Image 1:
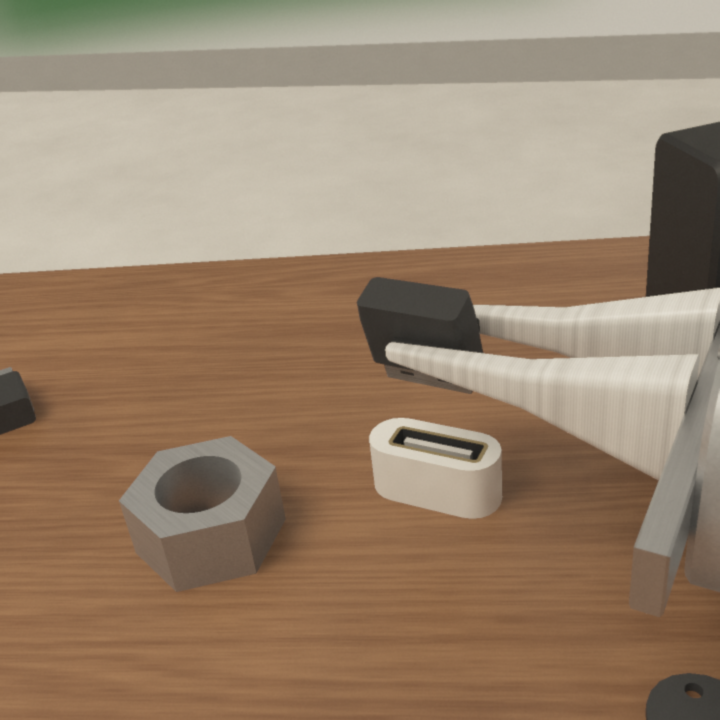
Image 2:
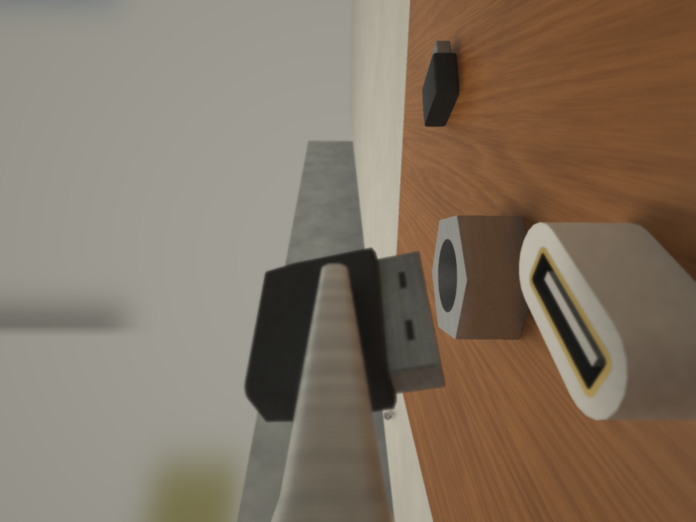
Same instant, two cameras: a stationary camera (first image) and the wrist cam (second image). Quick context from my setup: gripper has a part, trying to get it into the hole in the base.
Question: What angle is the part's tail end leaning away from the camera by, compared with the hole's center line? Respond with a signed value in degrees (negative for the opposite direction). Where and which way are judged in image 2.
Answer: 12.6
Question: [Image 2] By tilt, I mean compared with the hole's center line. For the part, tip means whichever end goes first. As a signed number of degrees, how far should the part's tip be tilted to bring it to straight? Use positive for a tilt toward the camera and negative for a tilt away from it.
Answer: -12.6°
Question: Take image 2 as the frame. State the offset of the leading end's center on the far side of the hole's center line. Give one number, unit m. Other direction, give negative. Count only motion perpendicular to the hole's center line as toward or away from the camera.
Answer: -0.0001
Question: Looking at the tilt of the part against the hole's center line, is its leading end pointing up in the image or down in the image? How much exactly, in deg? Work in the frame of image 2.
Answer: 10.0 degrees up
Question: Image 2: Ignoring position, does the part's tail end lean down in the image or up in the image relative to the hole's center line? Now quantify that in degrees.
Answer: 10.0 degrees down
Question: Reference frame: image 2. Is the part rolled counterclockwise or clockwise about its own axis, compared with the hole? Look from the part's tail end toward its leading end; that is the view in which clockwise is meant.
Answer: Clockwise
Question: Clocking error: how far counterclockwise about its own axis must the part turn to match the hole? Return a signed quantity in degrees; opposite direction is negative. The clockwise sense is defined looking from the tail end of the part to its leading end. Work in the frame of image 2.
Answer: 3.0
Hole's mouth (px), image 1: (437, 444)
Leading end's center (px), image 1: (433, 376)
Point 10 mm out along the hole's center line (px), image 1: (435, 416)
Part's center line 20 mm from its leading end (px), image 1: (419, 326)
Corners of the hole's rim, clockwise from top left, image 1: (401, 428), (485, 445), (476, 460), (391, 442)
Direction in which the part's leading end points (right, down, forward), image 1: [0.24, 0.67, 0.70]
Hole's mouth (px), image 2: (563, 314)
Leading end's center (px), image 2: (431, 312)
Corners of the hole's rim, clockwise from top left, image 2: (542, 250), (608, 362), (588, 391), (531, 279)
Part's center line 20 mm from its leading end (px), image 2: (321, 331)
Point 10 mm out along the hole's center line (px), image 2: (506, 314)
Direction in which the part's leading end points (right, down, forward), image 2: [0.97, -0.19, -0.17]
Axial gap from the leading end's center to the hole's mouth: 0.0233 m
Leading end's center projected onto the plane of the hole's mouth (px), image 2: (563, 312)
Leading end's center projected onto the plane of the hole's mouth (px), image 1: (437, 443)
